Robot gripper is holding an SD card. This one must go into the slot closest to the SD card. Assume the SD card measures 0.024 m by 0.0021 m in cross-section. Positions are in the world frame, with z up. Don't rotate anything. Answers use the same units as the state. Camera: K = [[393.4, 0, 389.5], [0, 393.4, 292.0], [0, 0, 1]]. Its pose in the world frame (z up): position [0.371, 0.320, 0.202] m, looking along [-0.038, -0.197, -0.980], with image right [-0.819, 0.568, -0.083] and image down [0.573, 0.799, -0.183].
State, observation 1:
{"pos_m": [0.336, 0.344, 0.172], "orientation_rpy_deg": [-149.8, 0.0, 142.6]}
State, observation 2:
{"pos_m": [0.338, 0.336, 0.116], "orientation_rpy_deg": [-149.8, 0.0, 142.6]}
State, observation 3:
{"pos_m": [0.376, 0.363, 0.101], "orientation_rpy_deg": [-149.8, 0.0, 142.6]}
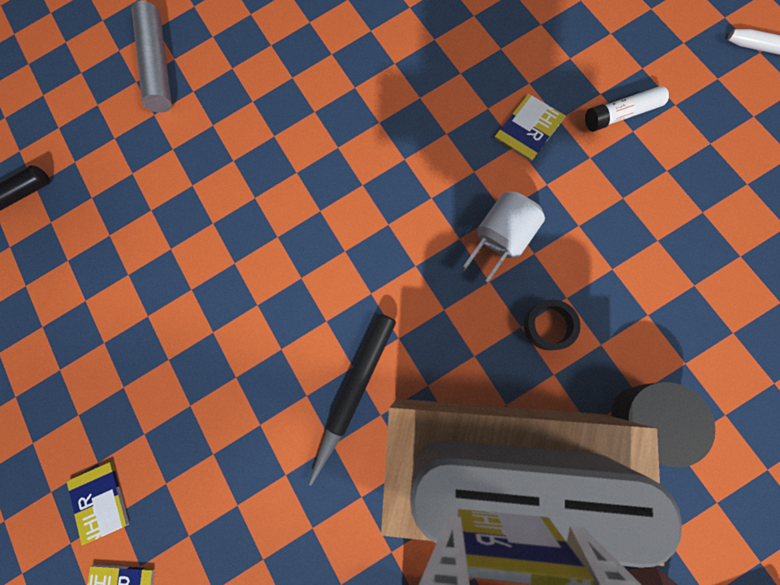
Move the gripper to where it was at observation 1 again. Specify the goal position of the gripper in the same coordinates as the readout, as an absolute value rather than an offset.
[0.336, 0.344, 0.172]
